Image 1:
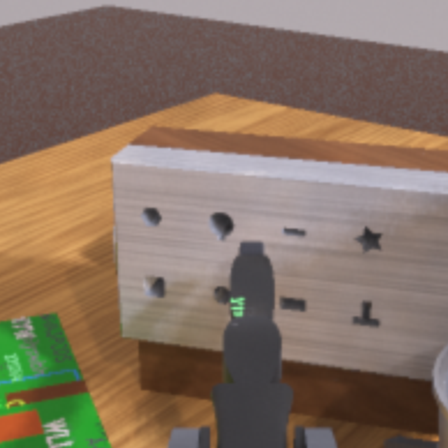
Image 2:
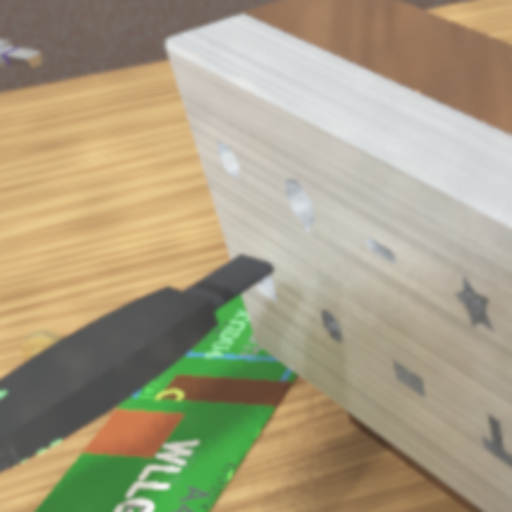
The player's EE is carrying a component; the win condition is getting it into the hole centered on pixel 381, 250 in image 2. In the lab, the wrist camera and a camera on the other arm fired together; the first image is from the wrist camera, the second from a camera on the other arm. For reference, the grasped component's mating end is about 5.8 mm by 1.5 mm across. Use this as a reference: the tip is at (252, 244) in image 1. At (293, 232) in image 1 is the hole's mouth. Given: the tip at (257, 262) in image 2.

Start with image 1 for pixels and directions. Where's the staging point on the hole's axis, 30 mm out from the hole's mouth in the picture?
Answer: (261, 283)
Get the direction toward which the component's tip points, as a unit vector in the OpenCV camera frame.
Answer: [0.00, -0.36, 0.93]
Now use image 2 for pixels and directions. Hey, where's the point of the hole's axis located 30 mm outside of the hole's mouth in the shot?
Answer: (153, 356)
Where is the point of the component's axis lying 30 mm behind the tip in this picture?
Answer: (50, 397)
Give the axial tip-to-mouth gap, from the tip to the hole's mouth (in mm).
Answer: 13 mm
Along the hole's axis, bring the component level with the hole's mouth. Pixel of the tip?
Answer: (347, 222)
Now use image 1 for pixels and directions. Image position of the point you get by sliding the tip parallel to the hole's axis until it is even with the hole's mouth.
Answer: (266, 224)
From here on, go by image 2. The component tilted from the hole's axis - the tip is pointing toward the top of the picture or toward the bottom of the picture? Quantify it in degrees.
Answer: Up, 8 degrees
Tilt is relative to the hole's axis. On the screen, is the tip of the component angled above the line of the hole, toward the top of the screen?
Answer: Yes
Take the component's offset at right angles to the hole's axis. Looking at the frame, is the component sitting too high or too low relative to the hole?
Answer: Too high
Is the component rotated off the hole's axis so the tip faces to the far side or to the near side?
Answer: Far side
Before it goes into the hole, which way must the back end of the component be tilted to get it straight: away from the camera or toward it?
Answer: The back end must be tilted 14° away from the camera.
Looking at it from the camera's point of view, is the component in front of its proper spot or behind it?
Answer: behind
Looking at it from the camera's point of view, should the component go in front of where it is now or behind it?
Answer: front
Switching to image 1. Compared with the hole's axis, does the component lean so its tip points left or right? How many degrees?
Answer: Left, 16 degrees
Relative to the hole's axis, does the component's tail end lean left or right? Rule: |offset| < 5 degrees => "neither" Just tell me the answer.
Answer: Right
